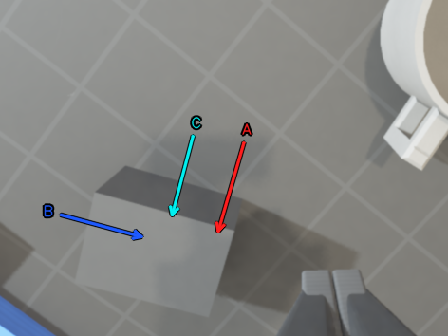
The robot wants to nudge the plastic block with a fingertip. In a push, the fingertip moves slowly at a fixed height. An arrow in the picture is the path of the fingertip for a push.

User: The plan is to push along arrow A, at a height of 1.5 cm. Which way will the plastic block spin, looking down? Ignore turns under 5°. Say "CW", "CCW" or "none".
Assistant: CW

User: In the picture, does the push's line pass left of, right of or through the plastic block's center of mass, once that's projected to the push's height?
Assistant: Right of it

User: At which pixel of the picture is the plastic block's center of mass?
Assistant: [164, 237]

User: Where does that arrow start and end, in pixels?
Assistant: From [243, 142] to [218, 231]
